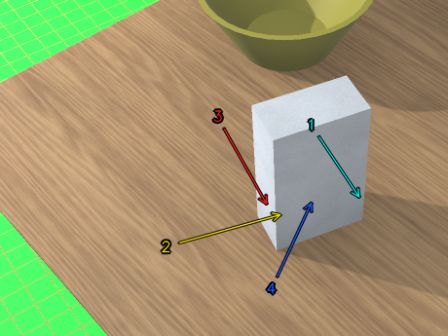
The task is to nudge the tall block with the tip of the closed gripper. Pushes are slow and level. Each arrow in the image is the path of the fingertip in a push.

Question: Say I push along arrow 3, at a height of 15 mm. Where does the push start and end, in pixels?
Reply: From (224, 128) to (266, 203)

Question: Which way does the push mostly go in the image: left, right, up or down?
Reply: down

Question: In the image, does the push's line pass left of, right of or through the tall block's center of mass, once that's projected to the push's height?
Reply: Left of it

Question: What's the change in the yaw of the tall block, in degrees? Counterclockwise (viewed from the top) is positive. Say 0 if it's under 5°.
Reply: 17
